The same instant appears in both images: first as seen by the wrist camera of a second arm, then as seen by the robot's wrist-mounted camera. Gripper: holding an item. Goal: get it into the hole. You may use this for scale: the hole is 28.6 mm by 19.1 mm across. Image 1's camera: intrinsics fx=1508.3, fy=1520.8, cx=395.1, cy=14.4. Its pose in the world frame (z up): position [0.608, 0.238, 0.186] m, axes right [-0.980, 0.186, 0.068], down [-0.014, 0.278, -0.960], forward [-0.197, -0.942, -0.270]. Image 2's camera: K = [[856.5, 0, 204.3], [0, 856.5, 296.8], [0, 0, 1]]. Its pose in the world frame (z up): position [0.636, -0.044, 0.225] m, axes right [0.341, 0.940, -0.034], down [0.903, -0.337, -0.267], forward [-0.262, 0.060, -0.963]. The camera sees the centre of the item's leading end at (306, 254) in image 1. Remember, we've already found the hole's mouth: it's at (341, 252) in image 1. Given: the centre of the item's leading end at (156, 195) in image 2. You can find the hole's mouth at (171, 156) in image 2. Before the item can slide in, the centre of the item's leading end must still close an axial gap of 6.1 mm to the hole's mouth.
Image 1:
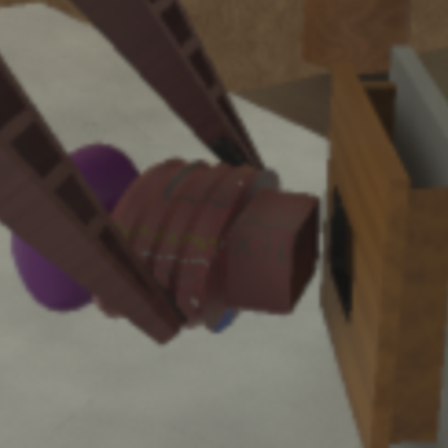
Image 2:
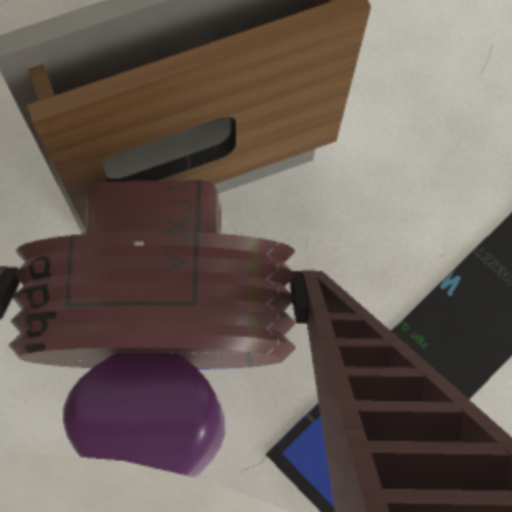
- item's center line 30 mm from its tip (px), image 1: (161, 235)
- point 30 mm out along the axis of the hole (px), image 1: (187, 255)
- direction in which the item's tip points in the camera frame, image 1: [0.98, 0.10, -0.16]
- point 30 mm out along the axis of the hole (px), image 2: (221, 285)
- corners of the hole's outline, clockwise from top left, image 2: (100, 159), (235, 112), (235, 153), (113, 196)
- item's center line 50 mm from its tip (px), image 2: (148, 435)
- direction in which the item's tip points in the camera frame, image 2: [0.02, -0.97, 0.25]
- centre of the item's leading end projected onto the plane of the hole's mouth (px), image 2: (146, 170)
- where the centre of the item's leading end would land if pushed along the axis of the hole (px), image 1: (336, 253)
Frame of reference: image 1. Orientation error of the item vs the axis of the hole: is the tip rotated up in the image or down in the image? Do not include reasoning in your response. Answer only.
down
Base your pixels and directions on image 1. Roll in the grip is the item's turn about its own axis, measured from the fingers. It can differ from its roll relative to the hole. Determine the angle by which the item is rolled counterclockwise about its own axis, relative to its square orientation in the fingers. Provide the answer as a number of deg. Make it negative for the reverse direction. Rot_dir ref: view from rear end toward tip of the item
3.9
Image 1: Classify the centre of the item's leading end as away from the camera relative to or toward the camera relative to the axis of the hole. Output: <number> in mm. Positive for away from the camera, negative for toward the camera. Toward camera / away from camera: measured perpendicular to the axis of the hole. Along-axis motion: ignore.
6.5
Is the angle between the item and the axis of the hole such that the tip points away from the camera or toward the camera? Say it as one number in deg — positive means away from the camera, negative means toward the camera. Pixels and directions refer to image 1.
-19.5
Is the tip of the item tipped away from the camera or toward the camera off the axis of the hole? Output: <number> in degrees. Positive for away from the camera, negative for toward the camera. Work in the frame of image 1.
-19.5
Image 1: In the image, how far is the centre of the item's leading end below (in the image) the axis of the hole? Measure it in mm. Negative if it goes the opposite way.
0.1
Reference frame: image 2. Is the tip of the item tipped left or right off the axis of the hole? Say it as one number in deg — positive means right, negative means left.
21.0
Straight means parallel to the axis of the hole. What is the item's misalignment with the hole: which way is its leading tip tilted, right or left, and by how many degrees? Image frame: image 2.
Right, 21.0 degrees
